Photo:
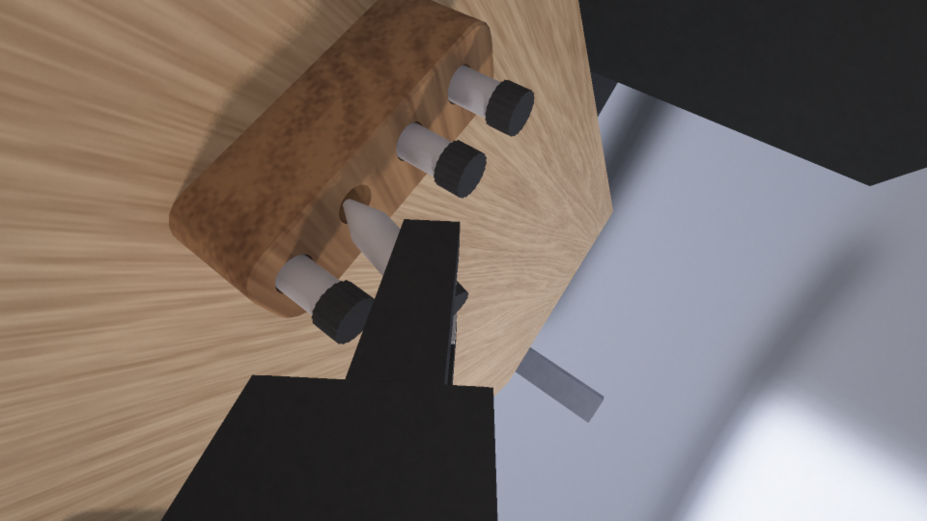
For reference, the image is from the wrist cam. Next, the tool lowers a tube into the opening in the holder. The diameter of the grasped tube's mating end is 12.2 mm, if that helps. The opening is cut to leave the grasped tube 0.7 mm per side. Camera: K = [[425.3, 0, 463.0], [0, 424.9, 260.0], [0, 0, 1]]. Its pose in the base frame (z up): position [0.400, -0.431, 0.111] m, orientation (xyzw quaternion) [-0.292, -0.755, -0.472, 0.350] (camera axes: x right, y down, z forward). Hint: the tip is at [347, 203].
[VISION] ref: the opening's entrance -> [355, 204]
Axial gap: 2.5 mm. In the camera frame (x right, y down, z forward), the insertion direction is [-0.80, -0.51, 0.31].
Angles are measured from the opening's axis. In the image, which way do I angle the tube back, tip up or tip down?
Tip down
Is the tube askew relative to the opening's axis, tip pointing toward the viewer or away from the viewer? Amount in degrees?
0°
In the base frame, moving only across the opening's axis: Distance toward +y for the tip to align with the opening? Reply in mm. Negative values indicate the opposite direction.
7
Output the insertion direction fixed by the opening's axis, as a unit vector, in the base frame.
[0.00, 0.00, -1.00]
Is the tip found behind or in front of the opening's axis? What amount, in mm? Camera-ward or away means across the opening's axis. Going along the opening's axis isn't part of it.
8 mm in front
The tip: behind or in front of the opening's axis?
in front
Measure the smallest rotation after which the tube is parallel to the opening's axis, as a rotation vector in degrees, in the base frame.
[3, -13, 0]
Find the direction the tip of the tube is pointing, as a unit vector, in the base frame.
[-0.22, -0.05, -0.97]
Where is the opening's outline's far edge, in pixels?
[365, 211]
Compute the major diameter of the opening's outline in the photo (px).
44
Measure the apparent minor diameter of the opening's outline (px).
25
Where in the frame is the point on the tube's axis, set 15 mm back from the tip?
[378, 237]
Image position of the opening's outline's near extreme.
[344, 197]
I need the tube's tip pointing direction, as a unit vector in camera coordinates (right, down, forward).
[-0.66, -0.68, 0.31]
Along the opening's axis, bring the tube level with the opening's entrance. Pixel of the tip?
[341, 199]
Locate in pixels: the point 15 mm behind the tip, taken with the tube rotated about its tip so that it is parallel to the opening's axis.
[386, 228]
